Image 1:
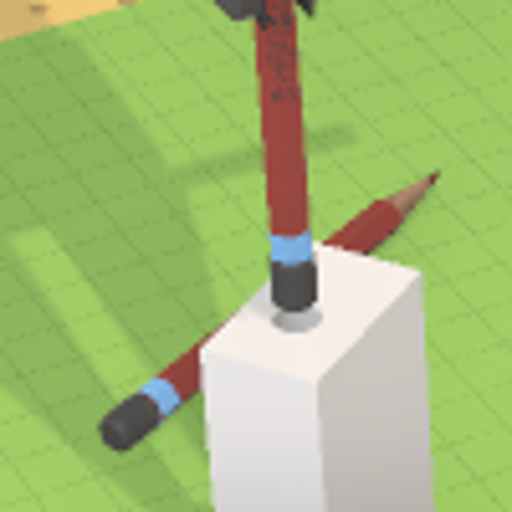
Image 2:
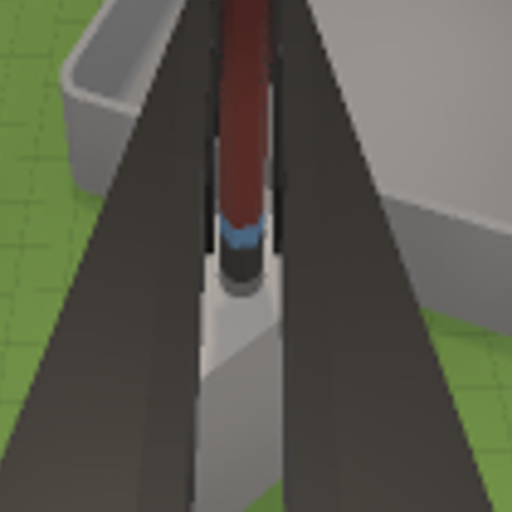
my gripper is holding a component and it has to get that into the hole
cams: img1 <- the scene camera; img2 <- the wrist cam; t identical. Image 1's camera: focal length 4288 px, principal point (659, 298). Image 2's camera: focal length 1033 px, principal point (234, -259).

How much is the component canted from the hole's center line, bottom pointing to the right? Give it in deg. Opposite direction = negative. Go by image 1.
0
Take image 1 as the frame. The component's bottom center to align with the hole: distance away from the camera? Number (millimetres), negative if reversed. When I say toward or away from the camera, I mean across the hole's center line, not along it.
-0.1
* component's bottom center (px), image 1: (295, 303)
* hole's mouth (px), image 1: (297, 318)
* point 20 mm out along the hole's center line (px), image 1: (289, 214)
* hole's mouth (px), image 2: (241, 275)
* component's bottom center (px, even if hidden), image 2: (241, 265)
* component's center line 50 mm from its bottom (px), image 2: (244, 53)
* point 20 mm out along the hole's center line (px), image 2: (242, 200)
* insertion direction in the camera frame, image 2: [-0.01, 0.86, 0.51]
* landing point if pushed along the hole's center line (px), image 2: (241, 275)
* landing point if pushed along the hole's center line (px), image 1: (296, 318)
